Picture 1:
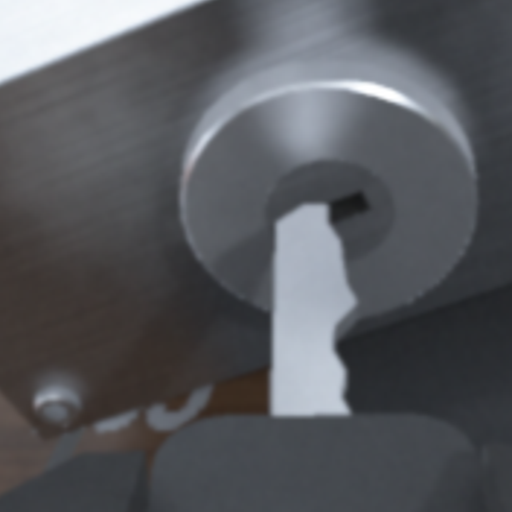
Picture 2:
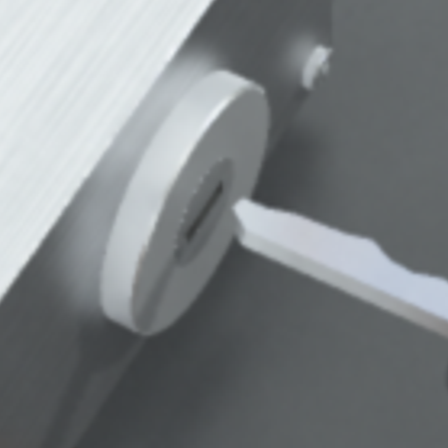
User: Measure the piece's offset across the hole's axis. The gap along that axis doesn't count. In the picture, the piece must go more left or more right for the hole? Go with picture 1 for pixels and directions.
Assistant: More right

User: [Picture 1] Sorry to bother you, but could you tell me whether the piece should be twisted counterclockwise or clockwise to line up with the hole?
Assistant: Counterclockwise

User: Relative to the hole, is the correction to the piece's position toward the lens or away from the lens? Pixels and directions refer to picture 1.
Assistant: Away from the lens

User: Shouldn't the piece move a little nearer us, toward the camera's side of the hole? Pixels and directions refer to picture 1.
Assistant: No
